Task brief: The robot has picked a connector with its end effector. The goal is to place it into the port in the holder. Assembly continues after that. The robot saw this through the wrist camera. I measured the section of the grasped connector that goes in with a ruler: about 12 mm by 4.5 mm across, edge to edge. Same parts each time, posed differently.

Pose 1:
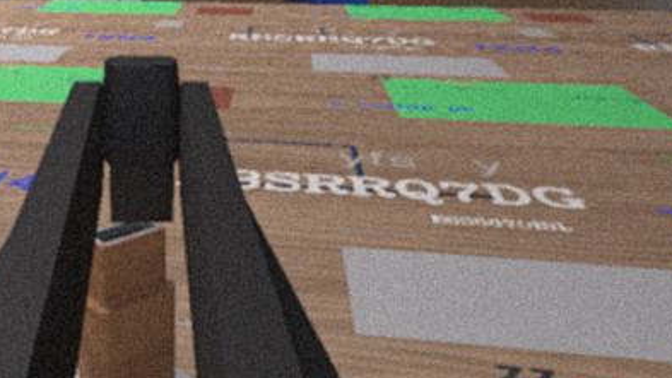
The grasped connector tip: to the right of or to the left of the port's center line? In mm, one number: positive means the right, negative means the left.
3

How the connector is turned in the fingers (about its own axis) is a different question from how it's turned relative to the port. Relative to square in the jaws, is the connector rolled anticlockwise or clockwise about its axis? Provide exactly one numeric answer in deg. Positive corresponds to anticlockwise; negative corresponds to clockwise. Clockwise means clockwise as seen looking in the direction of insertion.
3

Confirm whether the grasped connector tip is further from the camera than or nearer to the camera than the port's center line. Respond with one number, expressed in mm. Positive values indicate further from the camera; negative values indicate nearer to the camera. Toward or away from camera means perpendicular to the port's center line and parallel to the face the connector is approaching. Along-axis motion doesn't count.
-5

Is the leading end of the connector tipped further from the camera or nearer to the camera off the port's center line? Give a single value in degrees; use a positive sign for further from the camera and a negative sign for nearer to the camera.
1

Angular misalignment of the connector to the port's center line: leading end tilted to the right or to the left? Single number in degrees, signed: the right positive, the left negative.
0

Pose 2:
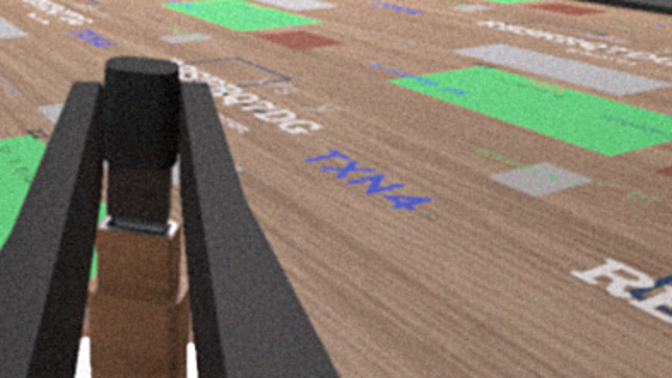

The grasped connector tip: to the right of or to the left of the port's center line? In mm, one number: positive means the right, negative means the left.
0

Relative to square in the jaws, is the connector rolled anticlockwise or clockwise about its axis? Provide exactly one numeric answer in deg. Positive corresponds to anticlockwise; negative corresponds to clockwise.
-12

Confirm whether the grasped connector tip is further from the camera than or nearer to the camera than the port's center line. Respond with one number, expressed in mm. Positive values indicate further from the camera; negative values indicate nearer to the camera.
0

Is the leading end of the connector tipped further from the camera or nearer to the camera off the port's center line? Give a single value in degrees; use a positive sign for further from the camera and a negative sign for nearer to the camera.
6

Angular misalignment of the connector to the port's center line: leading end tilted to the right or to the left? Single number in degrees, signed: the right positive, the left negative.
-1

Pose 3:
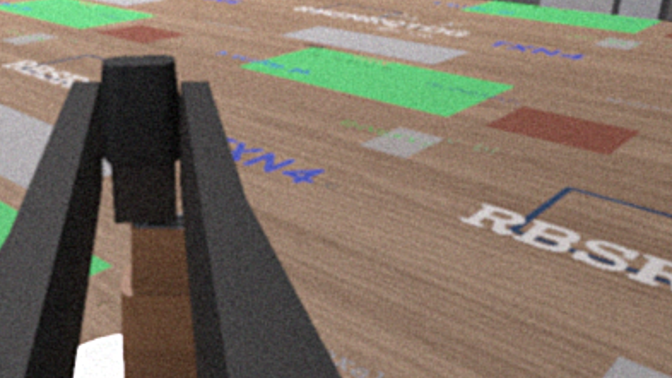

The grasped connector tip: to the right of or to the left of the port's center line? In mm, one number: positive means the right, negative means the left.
-5

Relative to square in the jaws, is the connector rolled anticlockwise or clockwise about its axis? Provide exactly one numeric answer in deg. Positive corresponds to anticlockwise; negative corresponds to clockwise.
0

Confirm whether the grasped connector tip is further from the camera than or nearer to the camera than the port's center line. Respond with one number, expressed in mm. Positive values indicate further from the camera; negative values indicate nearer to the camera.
0

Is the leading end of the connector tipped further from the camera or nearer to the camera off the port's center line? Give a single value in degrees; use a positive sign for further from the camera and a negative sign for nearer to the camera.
0

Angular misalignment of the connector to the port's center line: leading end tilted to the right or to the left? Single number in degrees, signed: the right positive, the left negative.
2

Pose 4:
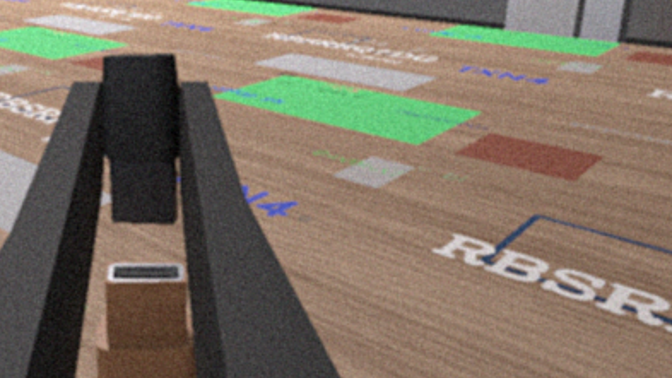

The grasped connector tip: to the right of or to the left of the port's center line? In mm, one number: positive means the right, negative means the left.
0

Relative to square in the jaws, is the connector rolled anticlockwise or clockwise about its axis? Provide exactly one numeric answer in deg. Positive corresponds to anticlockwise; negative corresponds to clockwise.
-13

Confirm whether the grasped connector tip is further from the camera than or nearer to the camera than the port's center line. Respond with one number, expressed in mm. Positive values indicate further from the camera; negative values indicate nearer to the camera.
0

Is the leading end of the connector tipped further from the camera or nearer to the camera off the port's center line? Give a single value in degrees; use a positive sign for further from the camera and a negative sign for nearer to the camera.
-8

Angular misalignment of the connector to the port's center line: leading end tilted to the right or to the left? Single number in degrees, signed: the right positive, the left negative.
2

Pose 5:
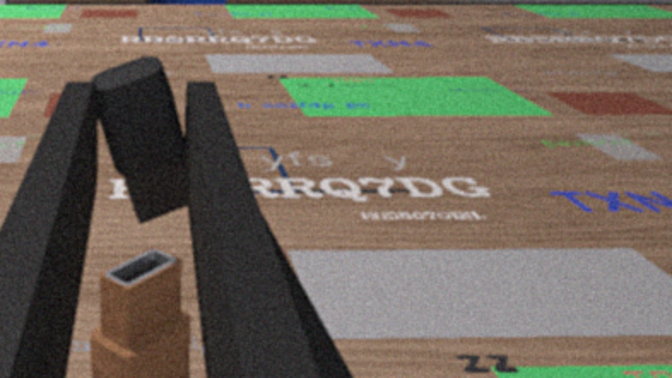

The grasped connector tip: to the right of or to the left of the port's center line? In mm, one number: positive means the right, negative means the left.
5

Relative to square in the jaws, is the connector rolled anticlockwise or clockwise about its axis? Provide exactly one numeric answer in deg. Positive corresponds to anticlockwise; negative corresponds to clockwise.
17

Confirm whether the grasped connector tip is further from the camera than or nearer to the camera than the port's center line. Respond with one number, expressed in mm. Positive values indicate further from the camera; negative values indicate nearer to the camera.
7

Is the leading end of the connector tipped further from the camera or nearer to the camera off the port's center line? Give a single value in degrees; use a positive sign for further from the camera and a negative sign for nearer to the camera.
14

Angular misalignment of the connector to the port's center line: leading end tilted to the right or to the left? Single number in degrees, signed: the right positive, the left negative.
14

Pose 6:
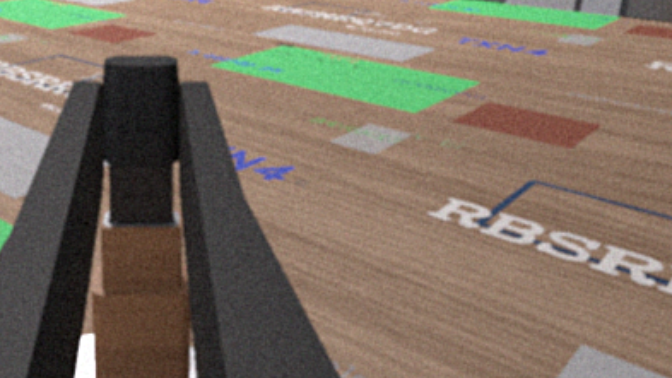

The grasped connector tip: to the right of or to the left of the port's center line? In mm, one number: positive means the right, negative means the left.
0

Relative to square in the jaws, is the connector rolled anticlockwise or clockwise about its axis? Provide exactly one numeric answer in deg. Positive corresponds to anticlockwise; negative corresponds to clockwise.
0

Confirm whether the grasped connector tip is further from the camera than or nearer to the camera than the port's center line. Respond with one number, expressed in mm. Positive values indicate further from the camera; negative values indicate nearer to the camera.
0

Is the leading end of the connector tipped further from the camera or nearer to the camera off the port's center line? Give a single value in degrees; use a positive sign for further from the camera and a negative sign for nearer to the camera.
0

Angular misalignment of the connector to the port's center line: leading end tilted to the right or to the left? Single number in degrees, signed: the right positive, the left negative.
0

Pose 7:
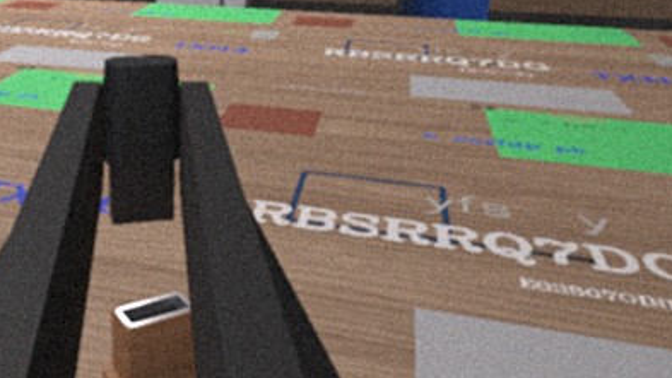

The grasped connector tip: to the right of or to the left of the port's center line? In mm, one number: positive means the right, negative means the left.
-3

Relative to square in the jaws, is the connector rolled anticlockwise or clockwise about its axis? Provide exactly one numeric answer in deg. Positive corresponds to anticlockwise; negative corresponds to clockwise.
11

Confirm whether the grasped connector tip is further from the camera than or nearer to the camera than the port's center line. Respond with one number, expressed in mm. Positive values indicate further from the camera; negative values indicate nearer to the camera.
5

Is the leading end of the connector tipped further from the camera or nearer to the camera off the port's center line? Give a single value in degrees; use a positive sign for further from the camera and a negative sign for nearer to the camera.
0

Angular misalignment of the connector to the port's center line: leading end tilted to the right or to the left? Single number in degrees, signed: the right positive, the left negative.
0

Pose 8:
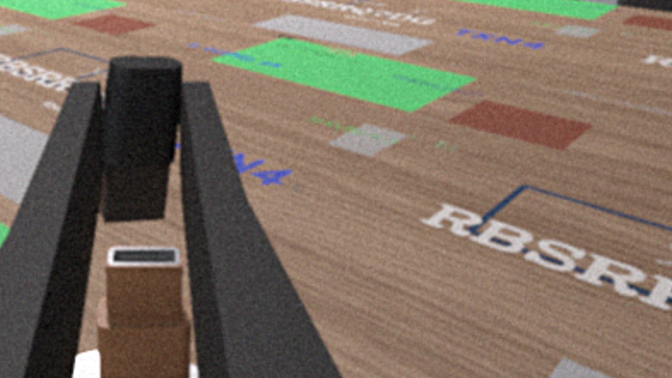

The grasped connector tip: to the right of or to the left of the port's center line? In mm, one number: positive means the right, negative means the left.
-2

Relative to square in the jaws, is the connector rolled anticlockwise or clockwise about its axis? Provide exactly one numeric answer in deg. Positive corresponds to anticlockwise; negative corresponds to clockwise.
17

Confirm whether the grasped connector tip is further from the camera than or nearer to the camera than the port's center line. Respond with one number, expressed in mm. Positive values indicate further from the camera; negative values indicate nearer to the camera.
-4

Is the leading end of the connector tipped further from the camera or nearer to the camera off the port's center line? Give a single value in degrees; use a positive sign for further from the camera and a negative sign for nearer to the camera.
0

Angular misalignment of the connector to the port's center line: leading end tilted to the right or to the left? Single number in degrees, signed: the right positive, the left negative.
-5
